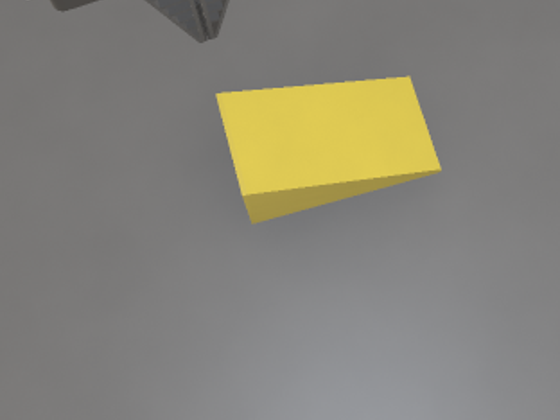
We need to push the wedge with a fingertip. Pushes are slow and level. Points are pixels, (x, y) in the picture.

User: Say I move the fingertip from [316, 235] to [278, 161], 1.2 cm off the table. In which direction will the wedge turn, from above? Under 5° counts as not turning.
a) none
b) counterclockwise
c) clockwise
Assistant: c
